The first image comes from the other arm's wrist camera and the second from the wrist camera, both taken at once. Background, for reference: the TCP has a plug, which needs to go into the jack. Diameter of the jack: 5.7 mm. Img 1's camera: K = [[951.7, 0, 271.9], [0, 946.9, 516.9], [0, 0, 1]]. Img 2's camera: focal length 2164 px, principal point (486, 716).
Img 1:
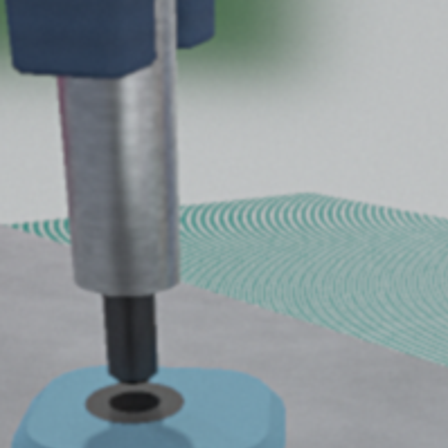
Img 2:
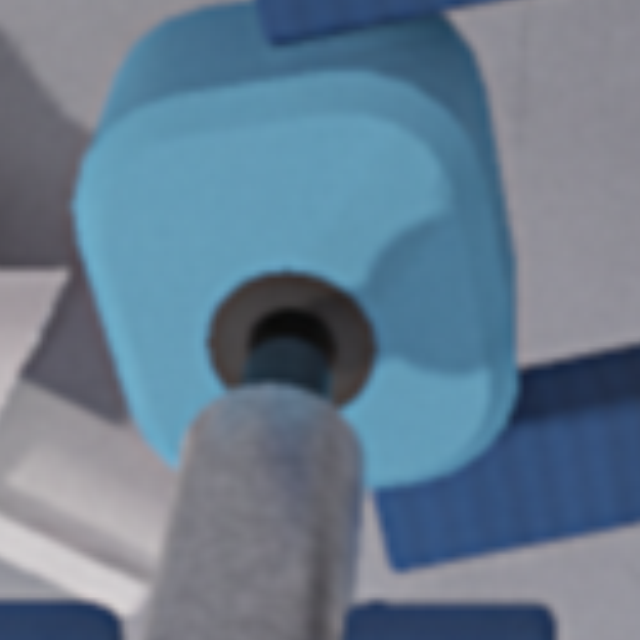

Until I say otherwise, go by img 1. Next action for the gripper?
It's lined up and straight, so slide it straight in.
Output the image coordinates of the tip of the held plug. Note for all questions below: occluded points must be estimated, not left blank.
(133, 377)
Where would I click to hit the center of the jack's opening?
(134, 402)
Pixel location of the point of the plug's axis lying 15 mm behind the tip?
(125, 238)
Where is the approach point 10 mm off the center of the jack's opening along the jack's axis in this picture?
(129, 314)
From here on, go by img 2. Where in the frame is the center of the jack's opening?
(291, 347)
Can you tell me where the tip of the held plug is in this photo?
(288, 371)
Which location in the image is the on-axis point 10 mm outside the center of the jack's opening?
(279, 431)
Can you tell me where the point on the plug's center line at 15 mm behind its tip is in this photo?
(268, 504)
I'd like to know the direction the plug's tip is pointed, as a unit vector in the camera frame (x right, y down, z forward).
[0.01, -0.63, 0.78]
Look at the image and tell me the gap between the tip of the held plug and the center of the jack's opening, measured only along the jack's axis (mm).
2.9
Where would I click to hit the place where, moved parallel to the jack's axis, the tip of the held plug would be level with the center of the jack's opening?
(291, 347)
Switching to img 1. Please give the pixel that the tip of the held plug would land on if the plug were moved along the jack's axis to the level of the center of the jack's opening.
(134, 402)
